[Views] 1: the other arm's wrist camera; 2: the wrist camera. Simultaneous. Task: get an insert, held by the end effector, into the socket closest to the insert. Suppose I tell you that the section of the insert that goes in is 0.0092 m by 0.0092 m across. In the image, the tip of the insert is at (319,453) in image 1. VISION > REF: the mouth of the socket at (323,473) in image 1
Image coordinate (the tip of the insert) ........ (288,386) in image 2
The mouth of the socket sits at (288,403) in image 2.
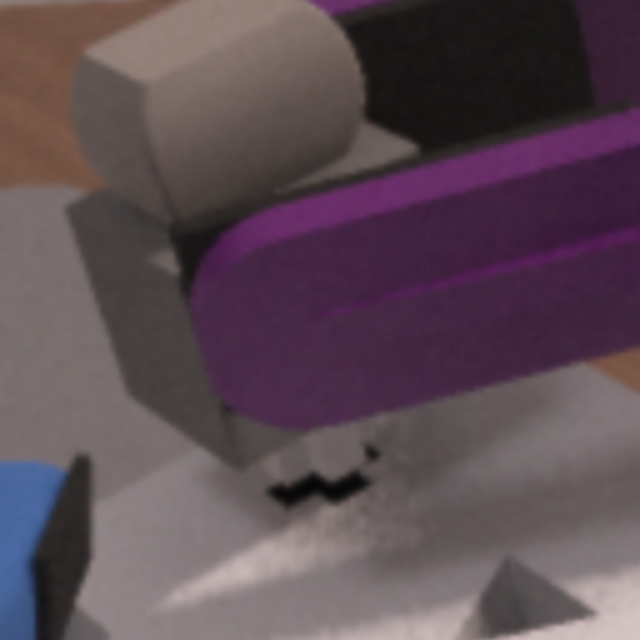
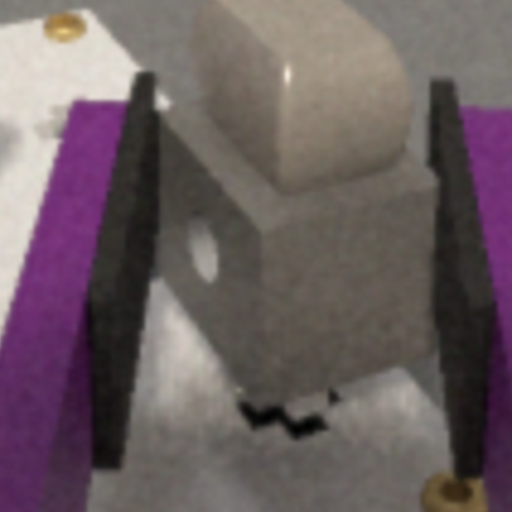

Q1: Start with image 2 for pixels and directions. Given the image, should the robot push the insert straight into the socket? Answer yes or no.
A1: Yes. It's lined up and straight, so push it straight in.

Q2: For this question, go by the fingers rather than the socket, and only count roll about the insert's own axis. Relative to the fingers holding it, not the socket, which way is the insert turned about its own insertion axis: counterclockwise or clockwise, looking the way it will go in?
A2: Counterclockwise
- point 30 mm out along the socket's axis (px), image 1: (233,160)
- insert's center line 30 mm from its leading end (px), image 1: (226,135)
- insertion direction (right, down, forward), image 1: [0.21, 0.79, 0.58]
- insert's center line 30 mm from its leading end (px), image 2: (296,109)
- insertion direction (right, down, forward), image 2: [-0.01, 0.93, 0.37]
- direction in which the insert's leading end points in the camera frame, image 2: [-0.02, 0.93, 0.36]
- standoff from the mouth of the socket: 0.21 cm
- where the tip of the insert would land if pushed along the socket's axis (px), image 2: (288,404)
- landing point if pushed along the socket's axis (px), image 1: (325,473)
